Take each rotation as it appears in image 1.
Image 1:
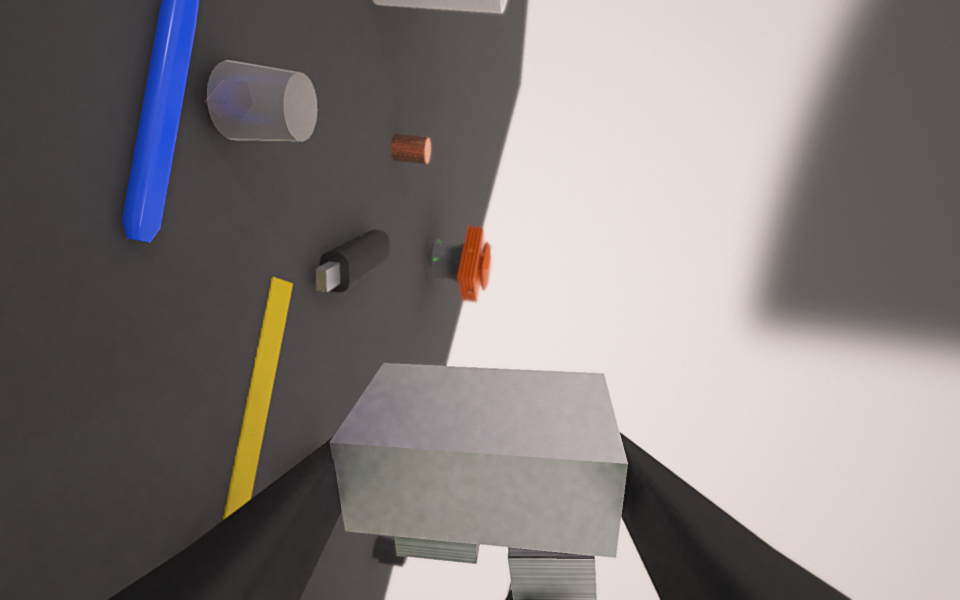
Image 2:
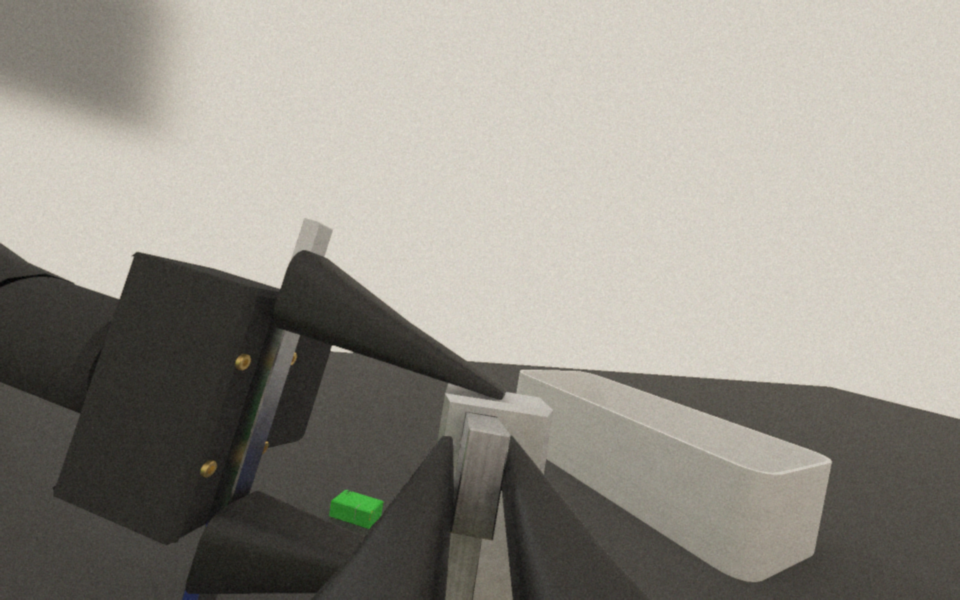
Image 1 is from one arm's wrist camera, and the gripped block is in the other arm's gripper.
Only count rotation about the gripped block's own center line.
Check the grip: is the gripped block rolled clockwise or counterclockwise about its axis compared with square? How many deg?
11° counterclockwise

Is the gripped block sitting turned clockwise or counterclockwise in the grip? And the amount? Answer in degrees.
11° counterclockwise
